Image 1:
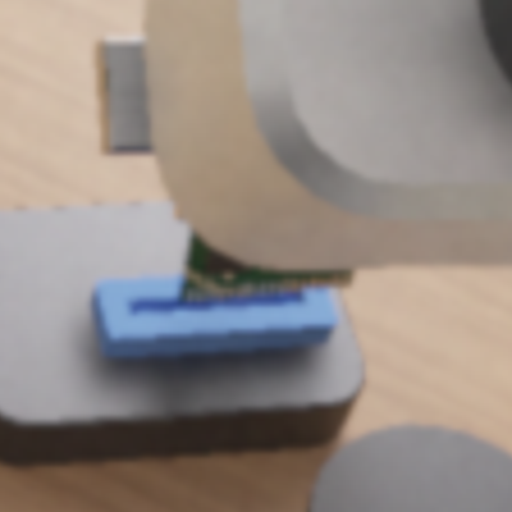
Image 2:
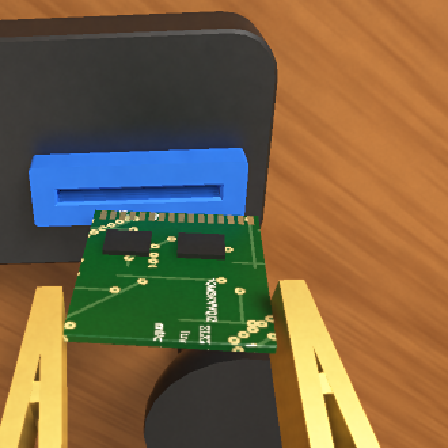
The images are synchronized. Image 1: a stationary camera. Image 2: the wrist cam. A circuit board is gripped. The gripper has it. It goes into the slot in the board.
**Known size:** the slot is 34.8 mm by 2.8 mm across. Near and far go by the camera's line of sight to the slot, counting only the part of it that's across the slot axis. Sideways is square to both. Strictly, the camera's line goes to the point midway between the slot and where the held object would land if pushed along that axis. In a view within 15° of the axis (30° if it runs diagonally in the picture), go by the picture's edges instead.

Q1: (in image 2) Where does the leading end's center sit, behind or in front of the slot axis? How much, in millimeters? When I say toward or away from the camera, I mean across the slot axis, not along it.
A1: behind, 3.0 mm
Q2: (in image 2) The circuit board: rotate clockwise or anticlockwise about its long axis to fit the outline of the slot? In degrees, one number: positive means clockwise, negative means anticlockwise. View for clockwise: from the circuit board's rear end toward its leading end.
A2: -1
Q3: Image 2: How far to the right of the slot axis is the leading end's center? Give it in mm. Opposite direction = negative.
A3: 7.3
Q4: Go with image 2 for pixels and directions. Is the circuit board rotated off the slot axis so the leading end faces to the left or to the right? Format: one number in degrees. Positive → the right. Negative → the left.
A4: 6
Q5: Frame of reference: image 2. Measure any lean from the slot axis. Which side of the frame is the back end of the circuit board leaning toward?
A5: Left
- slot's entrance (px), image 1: [216, 301]
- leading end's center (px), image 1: [263, 292]
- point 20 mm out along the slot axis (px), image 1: [239, 241]
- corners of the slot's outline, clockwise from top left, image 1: [128, 301], [301, 290], [304, 302], [131, 312]
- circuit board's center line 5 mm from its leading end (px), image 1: [267, 277]
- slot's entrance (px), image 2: [138, 194]
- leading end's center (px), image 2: [175, 216]
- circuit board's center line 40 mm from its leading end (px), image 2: [168, 333]
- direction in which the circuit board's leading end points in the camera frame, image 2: [0.11, -0.59, 0.80]
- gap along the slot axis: 5.7 mm
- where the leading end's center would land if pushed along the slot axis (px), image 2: [173, 203]
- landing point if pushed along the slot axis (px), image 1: [257, 309]
